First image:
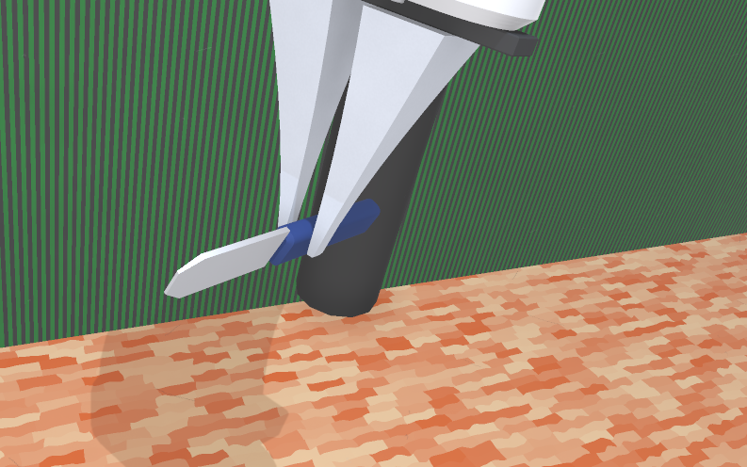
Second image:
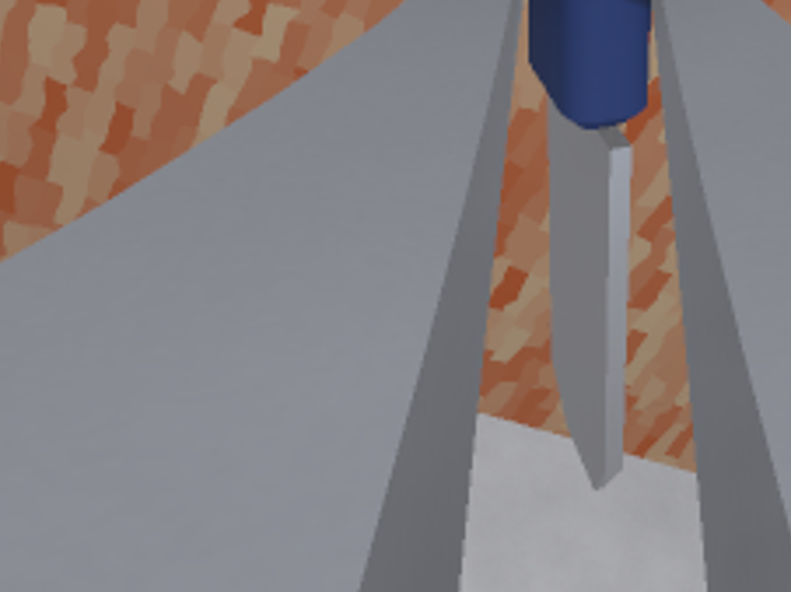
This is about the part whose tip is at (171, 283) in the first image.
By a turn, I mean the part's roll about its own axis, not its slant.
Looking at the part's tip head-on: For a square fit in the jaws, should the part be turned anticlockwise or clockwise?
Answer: anticlockwise

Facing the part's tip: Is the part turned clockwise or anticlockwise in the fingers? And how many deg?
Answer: 19° clockwise

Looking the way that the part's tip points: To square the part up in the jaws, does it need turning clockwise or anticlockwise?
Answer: clockwise
